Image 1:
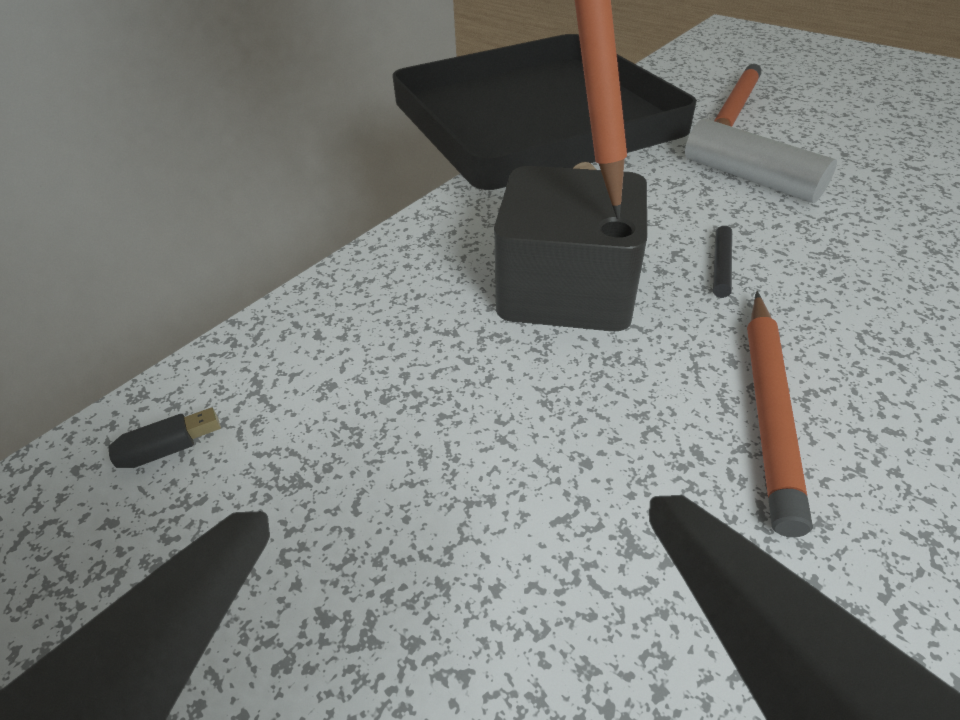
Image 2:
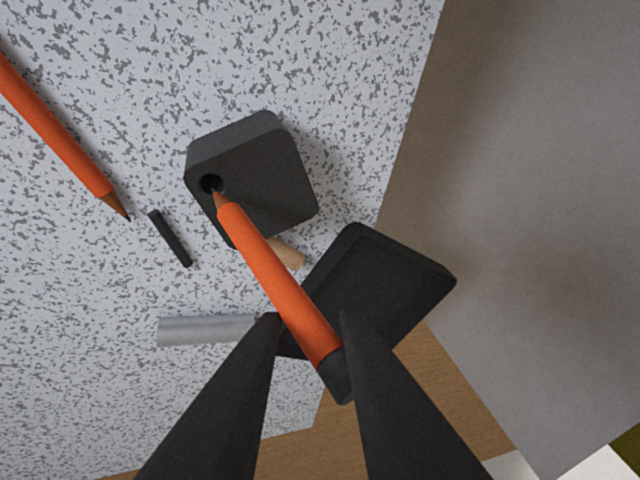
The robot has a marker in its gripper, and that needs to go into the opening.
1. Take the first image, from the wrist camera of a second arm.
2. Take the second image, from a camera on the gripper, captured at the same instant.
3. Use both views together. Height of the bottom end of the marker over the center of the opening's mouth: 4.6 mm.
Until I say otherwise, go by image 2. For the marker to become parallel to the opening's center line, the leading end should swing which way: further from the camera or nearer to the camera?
further

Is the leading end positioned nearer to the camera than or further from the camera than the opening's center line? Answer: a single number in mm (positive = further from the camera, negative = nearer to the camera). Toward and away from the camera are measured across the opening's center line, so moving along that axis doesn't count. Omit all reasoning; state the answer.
-0.2

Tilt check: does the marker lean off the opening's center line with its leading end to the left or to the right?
left

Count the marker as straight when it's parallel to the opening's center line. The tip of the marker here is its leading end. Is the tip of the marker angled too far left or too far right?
Too far left
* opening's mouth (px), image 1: [616, 227]
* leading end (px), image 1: [618, 218]
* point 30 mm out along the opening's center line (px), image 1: [625, 164]
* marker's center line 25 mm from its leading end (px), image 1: [611, 161]
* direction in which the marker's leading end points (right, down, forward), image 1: [0.22, 0.84, 0.49]
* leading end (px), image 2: [212, 188]
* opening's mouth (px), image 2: [212, 185]
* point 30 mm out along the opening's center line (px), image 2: [213, 210]
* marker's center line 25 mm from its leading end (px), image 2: [228, 211]
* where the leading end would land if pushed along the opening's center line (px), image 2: [212, 185]
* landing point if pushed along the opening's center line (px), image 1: [616, 227]

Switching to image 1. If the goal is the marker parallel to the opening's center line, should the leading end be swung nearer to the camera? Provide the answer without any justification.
no

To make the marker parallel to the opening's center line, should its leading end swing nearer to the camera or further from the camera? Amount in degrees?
12° further
